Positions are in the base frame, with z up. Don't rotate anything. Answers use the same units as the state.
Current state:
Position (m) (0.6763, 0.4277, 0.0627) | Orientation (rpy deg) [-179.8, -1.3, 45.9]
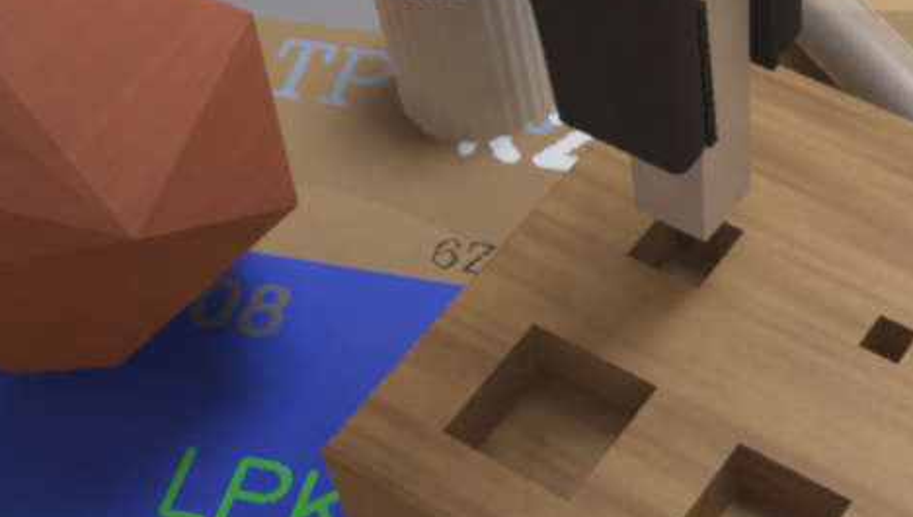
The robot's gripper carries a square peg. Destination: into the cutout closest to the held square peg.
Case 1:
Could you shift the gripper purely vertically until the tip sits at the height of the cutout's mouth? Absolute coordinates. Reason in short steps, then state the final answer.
Now at (0.6763, 0.4277, 0.0627)
Move by (0.0000, 0.0000, -0.0111)
x: 0.6763 + 0.0000 = 0.6763
y: 0.4277 + 0.0000 = 0.4277
z: 0.0627 - 0.0111 = 0.0516
So: (0.6763, 0.4277, 0.0516)

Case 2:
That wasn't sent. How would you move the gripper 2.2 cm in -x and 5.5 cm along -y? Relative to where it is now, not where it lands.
(-0.0220, -0.0550, 0.0000)
